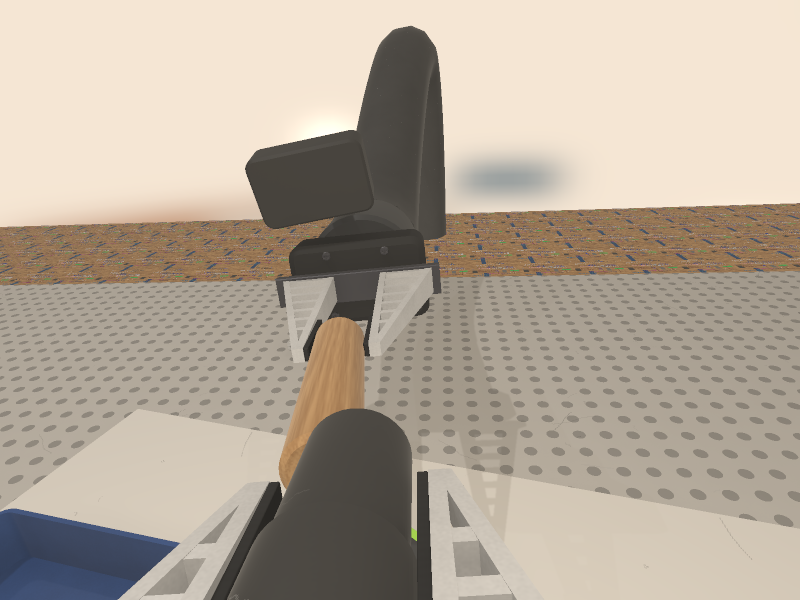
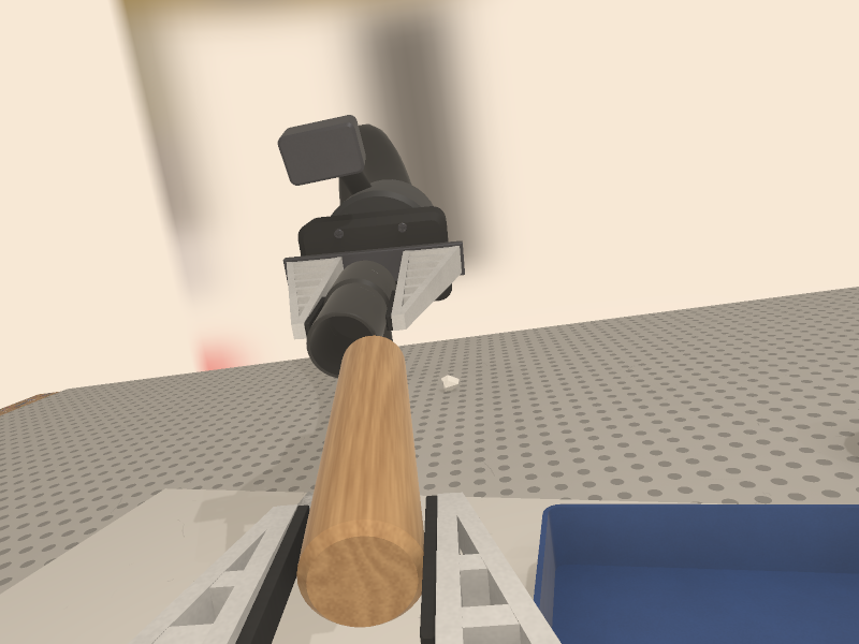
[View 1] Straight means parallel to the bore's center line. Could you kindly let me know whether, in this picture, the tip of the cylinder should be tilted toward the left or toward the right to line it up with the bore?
The tip should be tilted toward the left.
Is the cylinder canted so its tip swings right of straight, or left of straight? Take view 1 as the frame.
Right
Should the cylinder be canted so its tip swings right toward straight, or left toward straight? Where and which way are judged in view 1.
Left
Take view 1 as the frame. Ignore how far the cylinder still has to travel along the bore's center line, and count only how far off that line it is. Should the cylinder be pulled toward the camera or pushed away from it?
pulled
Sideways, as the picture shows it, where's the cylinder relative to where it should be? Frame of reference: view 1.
Too far left
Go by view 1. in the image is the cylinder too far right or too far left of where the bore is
too far left
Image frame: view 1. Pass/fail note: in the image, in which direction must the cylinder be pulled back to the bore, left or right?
Right
